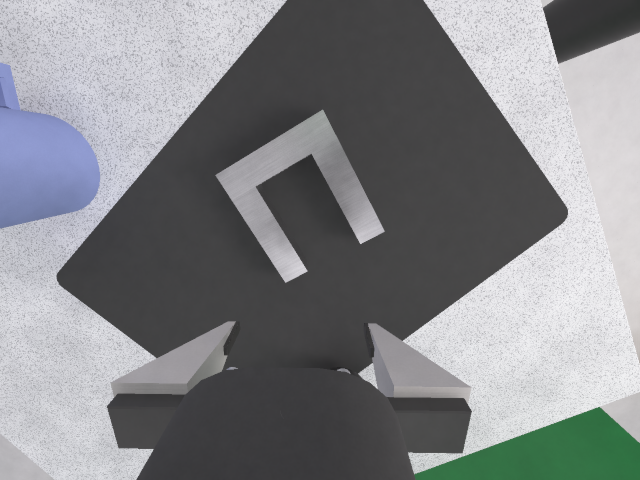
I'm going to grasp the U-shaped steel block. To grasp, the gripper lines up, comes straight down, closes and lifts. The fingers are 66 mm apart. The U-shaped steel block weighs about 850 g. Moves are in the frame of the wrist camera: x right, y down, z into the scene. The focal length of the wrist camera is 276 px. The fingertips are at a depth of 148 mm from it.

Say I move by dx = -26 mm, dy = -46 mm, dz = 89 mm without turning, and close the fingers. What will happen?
It swings in the fingers, since they grip too far from its center of mass.
